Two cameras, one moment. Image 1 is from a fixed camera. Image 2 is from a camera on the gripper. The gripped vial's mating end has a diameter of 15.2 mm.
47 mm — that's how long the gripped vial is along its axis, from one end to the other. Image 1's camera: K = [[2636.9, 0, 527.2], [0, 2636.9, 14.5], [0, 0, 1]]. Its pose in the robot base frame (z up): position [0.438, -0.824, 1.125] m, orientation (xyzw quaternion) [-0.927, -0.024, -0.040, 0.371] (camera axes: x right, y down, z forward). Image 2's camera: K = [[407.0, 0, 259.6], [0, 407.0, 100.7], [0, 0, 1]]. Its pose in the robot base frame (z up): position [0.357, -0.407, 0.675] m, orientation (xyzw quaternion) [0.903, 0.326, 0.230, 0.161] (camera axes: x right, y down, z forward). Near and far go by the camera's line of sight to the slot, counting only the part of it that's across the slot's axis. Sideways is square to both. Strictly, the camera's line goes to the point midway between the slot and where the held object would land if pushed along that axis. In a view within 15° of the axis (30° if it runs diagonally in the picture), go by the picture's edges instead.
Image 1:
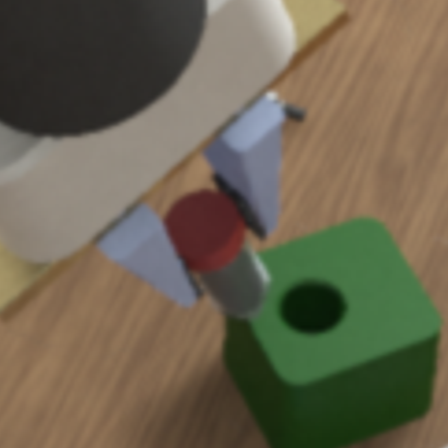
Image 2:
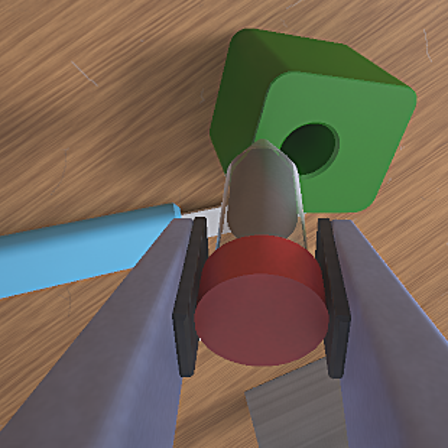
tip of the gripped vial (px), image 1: (253, 313)
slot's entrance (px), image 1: (311, 306)
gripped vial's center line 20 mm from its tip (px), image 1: (231, 276)
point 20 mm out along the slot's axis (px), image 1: (314, 256)
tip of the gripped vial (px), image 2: (262, 145)
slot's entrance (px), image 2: (308, 152)
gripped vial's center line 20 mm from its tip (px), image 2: (262, 198)
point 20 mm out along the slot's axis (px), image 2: (346, 201)
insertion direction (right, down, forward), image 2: [-0.31, -0.44, 0.84]
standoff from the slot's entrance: 2.3 mm
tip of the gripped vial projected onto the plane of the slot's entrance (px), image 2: (259, 140)
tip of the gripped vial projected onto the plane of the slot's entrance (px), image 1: (253, 318)
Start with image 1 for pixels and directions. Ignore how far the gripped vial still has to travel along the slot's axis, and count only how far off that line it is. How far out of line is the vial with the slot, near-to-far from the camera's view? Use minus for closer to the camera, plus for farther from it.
-4.3 mm
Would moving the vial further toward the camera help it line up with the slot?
No
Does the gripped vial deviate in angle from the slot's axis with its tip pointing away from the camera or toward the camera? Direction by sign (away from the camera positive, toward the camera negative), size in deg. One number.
10
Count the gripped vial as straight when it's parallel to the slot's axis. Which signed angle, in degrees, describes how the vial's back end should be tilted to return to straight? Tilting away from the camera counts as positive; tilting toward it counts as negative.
+10°
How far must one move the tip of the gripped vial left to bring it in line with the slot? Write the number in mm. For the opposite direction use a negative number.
-14.3
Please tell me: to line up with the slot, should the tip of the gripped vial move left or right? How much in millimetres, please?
14.3 mm right
